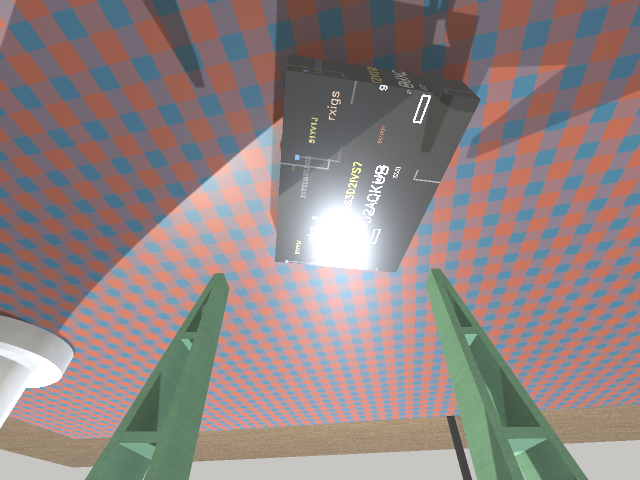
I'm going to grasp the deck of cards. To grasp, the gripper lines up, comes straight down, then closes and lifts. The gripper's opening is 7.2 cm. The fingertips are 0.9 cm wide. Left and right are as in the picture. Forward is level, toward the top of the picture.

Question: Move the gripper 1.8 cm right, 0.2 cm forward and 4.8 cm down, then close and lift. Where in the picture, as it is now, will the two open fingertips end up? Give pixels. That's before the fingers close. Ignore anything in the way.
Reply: [285, 196] and [441, 192]

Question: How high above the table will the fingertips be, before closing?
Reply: 0.2 cm

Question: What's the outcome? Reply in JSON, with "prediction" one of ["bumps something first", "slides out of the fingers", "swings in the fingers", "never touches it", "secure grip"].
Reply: {"prediction": "bumps something first"}

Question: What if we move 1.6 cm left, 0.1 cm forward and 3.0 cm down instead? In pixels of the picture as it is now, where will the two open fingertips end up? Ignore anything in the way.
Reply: [203, 223] and [372, 218]

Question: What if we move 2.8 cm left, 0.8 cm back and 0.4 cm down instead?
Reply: [160, 285] and [345, 281]

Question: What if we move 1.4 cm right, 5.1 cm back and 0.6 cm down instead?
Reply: [279, 334] and [426, 332]
